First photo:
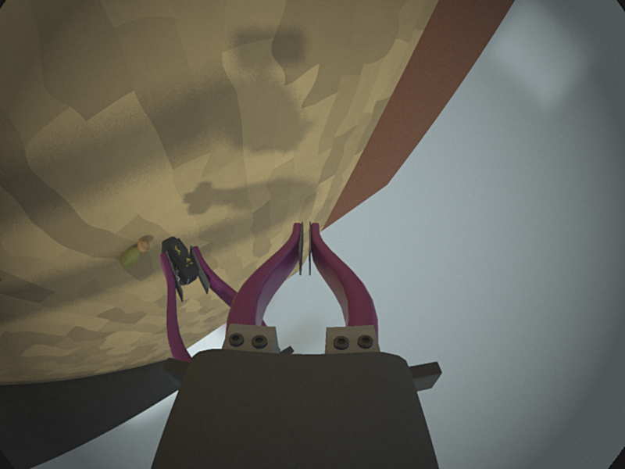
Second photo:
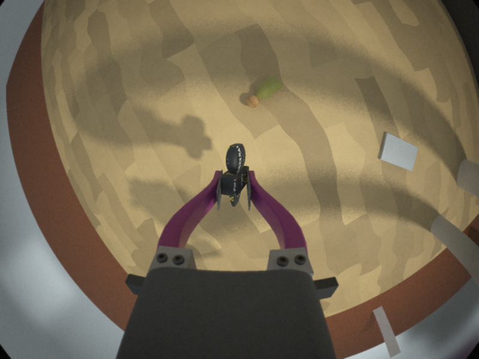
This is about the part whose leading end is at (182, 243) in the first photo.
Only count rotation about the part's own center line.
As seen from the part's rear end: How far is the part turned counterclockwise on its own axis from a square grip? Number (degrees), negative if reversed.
-17
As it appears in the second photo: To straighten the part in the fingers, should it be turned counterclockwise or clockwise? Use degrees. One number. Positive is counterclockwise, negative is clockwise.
17
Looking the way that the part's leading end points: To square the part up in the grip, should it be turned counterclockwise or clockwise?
counterclockwise
